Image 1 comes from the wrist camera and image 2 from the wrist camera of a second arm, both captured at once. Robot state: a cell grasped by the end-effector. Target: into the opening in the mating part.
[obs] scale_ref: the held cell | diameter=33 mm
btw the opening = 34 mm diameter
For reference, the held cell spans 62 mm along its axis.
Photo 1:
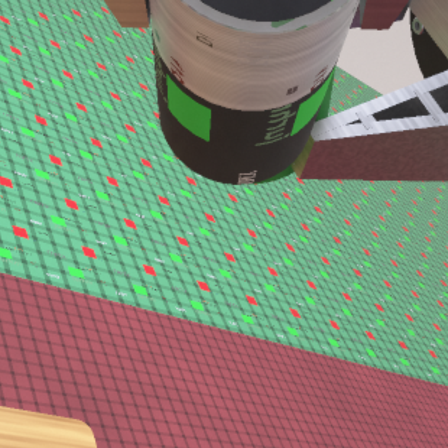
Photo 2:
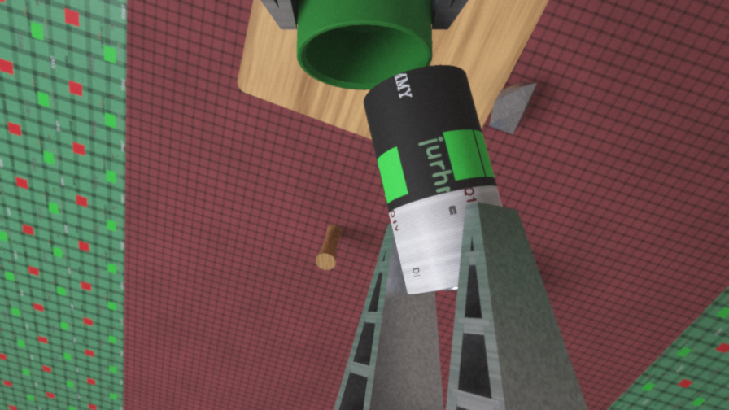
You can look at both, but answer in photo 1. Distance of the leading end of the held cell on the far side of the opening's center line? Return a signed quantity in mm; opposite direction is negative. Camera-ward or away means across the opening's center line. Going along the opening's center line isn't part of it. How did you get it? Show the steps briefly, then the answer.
Photo 1: tip at [236, 110], opening at [250, 47]
Photo 2: tip at [414, 90], opening at [364, 61]
Let g be the gap along the axis, d the offset away from photo 1's camera, and s the offset to the right in photo 1
s ≈ -3.1 mm
In photo 1 it looks -12.4 mm out along the axis: 0.65 g + 0.76 d + 0.01 s = -12.4
In photo 2 it looks 8.7 mm out along the axis: 0.88 g - 0.22 d - 0.42 s = 8.7
Solving: g = 3.6 mm, d = -19.3 mm
So: -19.3

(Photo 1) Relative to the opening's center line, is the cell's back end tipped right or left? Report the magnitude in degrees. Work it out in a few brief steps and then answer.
Tip at [236, 110]
30 mm back along its center line: [246, 37]
If it were straight, that would be at [234, 5]
The difference has a component of 12.1 px right
At about 5.65 px/mm, that's 12.1 / 5.65 = 2.1 mm
Its back end leans asin(2.1 / 30) = 4° that way, so its tip points left
So: right, 4°

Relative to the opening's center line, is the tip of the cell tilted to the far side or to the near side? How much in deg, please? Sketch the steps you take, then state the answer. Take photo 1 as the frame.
If it were straight, the cell would be seen about 36° from end-on
It's seen about 25° from end-on
Its back end leans 36 - 25 = 11° to the near side, so its tip points to the far side
So: far side, 11°
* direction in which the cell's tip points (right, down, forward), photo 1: [-0.07, 0.12, 0.99]
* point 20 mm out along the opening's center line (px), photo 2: [364, 126]
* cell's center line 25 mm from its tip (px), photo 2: [433, 165]
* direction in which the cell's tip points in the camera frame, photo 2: [-0.22, -0.96, 0.15]
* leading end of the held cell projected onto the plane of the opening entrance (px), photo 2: [413, 79]
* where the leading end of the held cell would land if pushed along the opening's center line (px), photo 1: [236, 120]

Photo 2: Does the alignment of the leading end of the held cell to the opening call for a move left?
yes

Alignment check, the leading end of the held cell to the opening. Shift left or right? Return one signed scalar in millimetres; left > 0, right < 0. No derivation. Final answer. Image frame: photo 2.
14.8

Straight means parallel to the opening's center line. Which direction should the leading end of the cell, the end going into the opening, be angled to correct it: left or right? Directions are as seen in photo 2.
right
